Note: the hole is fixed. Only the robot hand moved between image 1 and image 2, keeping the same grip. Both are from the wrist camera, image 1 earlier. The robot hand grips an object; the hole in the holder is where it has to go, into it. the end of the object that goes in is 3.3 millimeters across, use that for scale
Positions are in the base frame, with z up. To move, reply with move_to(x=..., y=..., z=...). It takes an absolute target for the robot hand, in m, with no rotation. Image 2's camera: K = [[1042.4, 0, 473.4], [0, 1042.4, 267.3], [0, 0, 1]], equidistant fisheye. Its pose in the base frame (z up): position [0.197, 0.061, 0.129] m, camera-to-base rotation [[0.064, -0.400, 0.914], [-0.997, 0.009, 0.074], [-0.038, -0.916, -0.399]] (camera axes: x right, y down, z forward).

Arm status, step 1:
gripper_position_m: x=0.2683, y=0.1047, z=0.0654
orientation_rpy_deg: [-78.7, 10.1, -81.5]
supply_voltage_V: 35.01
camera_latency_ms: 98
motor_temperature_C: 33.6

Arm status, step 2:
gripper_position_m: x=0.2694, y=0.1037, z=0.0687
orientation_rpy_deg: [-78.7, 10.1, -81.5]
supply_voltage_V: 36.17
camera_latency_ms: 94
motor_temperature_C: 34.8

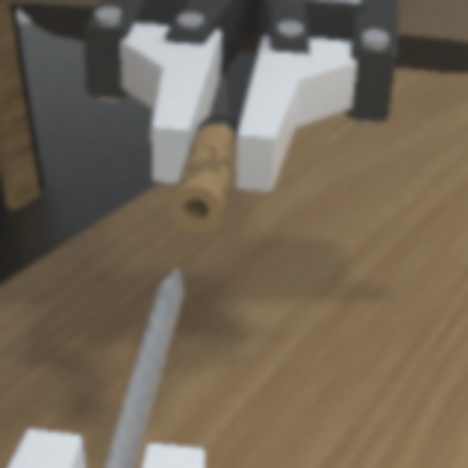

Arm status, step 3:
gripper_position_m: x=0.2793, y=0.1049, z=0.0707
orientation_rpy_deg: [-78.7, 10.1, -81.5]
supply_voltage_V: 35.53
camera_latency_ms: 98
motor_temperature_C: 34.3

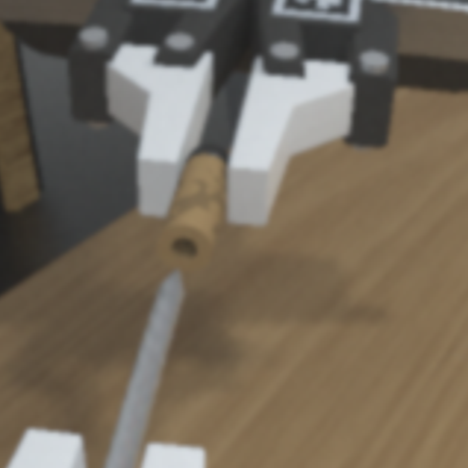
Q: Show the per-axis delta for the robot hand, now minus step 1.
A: x=0.0110, y=0.0002, z=0.0053
